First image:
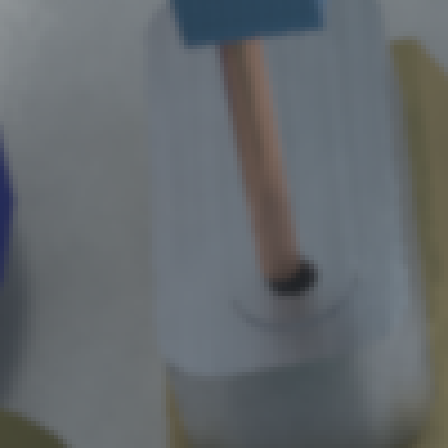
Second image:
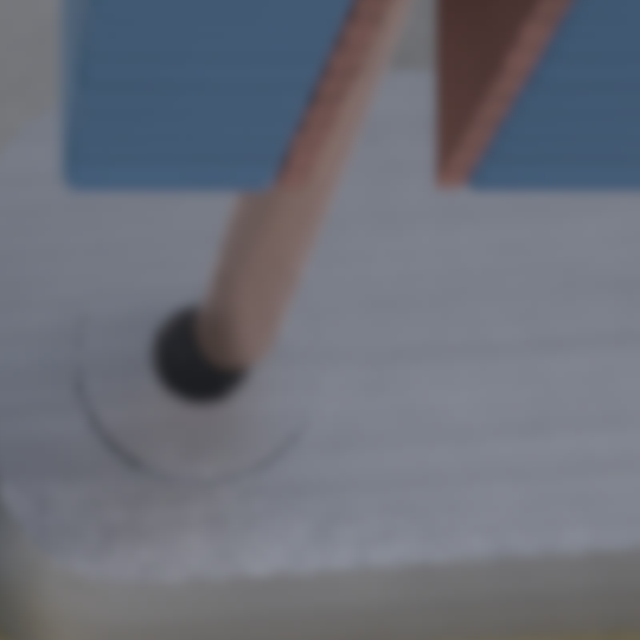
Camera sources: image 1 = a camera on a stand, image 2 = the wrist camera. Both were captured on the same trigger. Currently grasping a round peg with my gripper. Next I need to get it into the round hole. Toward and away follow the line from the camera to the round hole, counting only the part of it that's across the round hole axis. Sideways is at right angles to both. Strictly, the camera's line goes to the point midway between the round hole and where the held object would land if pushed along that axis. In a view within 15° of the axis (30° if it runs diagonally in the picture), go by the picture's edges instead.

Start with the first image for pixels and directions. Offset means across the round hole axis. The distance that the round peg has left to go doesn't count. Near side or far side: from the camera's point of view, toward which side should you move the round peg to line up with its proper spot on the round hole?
Near side

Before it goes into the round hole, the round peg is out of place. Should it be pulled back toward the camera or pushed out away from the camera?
Pulled back

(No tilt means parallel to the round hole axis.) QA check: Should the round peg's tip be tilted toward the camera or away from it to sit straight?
The tip should be tilted 5.2° toward the camera.

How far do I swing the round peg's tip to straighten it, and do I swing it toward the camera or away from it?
5.2°, toward the camera
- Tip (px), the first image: (279, 263)
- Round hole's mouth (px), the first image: (293, 277)
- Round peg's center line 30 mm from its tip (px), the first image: (250, 105)
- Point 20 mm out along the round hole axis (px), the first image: (261, 166)
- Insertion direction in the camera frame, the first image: [0.18, 0.71, 0.67]
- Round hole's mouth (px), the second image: (201, 355)
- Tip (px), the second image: (237, 326)
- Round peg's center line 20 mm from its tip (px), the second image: (278, 212)
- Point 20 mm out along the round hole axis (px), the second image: (263, 216)
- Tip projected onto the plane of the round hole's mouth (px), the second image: (236, 329)
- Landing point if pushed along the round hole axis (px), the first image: (280, 266)

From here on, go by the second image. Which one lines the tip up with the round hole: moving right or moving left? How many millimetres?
Left, 1.4 mm

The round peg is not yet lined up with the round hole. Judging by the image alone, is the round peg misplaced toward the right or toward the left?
Toward the right
